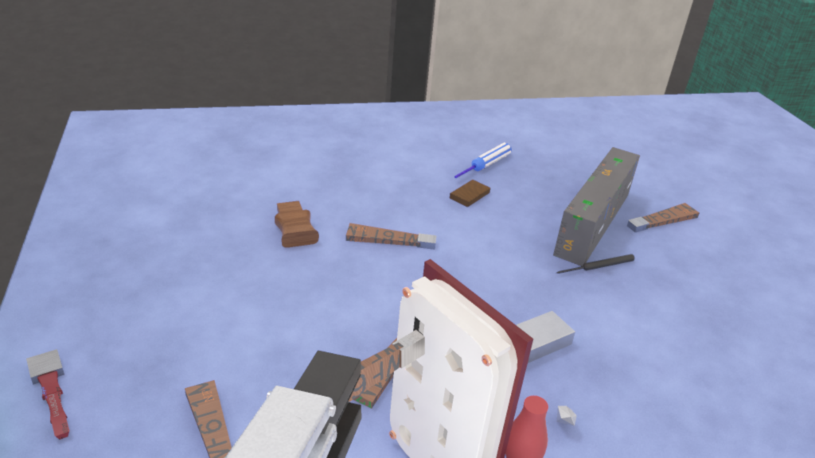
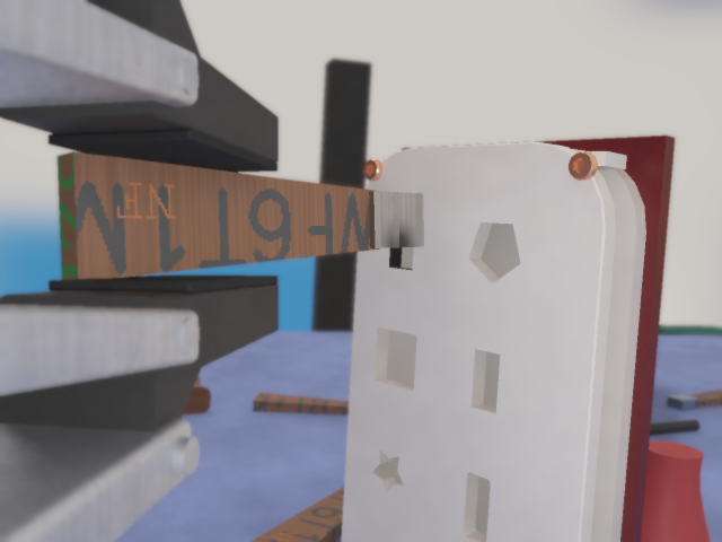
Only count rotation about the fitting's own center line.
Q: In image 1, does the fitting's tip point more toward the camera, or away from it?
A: away
